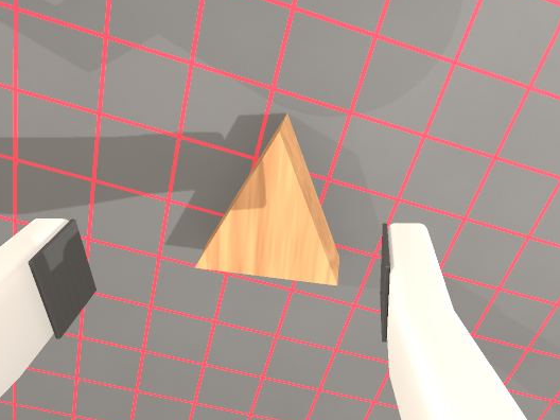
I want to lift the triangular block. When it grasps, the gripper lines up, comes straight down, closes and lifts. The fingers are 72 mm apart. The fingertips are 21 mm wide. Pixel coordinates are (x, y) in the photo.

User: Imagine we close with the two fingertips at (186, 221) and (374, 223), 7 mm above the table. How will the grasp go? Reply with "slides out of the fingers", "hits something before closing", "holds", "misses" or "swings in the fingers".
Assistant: holds
